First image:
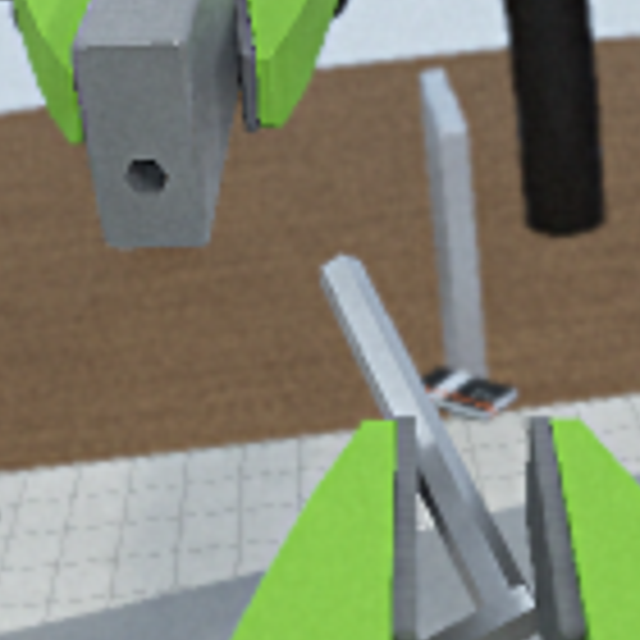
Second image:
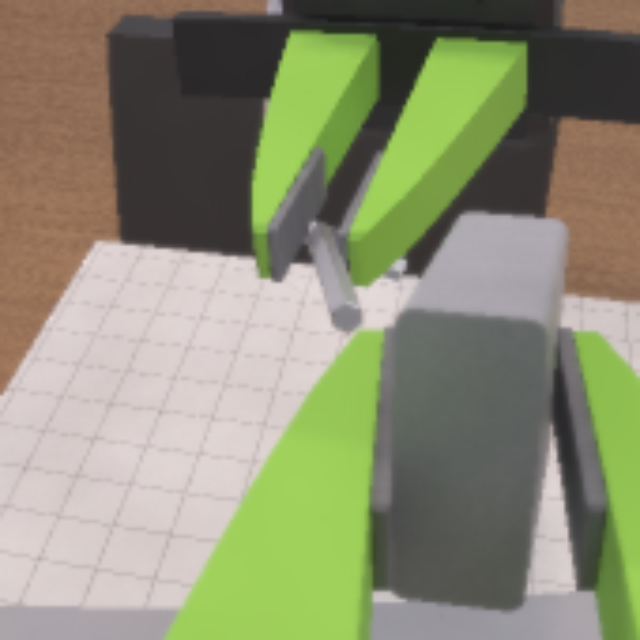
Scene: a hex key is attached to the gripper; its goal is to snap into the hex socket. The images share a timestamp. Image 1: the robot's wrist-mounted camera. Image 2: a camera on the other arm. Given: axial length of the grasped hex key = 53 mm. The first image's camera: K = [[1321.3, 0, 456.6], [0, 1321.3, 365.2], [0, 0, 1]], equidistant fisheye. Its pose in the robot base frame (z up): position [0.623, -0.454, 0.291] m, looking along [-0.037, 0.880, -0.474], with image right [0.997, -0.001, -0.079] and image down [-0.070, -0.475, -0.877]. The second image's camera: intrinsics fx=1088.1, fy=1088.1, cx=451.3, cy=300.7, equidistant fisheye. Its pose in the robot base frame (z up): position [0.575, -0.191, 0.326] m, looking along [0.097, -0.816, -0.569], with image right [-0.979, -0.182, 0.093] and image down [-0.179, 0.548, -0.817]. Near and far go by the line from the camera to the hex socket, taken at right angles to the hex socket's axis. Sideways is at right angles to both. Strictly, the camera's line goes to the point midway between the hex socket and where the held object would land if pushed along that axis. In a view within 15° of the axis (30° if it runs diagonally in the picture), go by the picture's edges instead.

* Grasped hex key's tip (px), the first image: (339, 270)
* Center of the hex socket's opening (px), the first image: (146, 177)
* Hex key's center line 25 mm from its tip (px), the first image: (414, 424)
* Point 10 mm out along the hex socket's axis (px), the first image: (132, 227)
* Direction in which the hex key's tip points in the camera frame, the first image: [-0.36, -0.67, 0.65]
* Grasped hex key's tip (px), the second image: (347, 318)
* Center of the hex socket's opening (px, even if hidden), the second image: (503, 360)
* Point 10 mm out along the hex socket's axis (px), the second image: (510, 335)
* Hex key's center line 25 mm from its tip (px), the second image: (331, 271)
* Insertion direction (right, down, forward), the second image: [-0.15, 0.30, -0.94]
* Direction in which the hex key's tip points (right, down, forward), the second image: [0.20, 0.30, -0.93]
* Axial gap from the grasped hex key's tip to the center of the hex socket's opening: 16.0 mm
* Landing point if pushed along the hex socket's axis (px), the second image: (319, 355)
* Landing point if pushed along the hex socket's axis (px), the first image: (345, 186)

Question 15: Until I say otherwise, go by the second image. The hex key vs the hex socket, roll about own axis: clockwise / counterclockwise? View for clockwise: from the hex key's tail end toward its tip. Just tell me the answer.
Counterclockwise

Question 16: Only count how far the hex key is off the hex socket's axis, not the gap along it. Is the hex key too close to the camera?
No.

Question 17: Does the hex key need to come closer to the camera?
Yes.

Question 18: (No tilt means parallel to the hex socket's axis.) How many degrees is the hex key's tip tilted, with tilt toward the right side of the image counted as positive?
18.0°

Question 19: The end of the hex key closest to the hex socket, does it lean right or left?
It leans right.

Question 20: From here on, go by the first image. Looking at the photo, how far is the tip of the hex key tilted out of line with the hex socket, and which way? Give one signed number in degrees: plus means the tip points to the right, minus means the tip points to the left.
-19.8°
